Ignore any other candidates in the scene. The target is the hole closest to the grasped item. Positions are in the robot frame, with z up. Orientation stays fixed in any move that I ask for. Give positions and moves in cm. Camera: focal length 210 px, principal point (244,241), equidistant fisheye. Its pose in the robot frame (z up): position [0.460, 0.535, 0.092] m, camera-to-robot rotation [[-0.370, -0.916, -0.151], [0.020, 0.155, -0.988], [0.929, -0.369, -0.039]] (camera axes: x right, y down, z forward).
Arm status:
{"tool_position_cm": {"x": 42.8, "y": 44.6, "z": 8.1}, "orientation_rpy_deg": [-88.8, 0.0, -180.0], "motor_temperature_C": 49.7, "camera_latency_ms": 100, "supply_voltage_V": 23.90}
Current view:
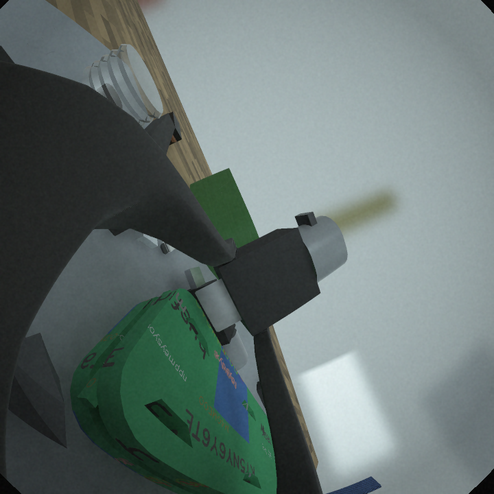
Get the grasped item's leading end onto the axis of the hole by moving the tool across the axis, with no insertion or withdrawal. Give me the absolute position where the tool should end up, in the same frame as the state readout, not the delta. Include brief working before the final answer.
Now at {"x": 42.8, "y": 44.6, "z": 8.1}
Move by {"x": -0.7, "y": 0.5, "z": 0.0}
x: 42.8 - 0.7 = 42.1
y: 44.6 + 0.5 = 45.1
z: 8.1 + 0.0 = 8.1
=> {"x": 42.1, "y": 45.1, "z": 8.1}
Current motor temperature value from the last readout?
49.7 C
